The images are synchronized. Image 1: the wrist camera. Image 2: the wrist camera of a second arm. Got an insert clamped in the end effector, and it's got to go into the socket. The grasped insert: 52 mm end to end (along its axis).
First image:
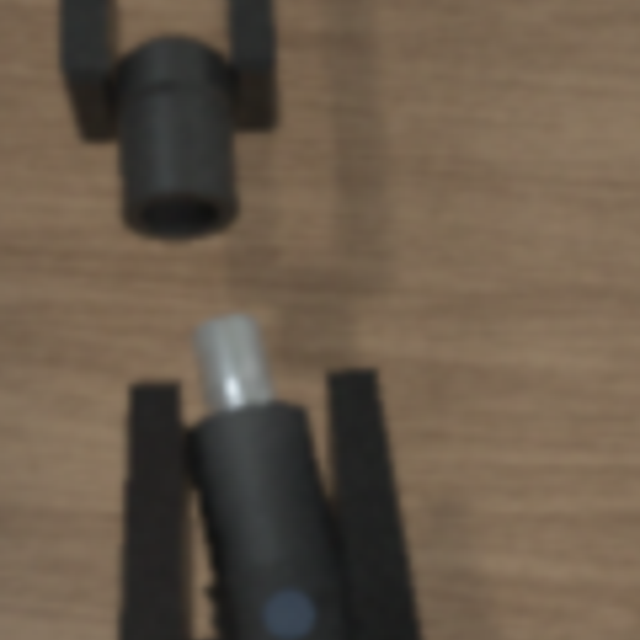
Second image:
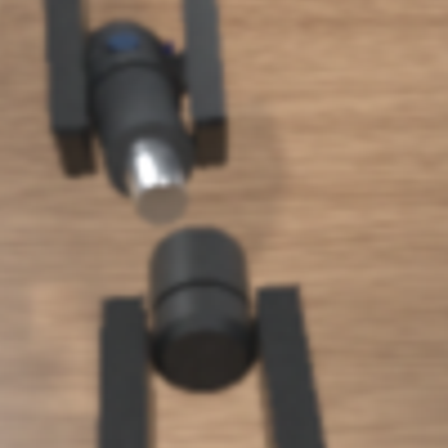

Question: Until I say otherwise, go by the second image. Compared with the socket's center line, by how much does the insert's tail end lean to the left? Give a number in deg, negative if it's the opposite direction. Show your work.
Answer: Leading end at (162, 203)
50 mm back along its center line: (121, 67)
If it were straight, that would be at (157, 64)
The difference has a component of 35.1 px to the left
At about 5.0 px/mm, that's 35.1 / 5.0 = 7.0 mm
Its tail end leans asin(7.0 / 50) = 8° that way, so its leading end points to the right
Answer: 8
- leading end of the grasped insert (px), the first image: (225, 329)
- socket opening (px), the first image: (180, 218)
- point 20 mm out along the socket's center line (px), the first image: (187, 358)
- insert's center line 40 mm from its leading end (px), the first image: (288, 626)
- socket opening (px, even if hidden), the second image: (197, 265)
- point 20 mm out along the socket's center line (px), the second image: (192, 197)
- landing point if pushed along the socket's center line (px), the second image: (165, 262)
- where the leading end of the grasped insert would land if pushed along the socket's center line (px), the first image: (218, 211)
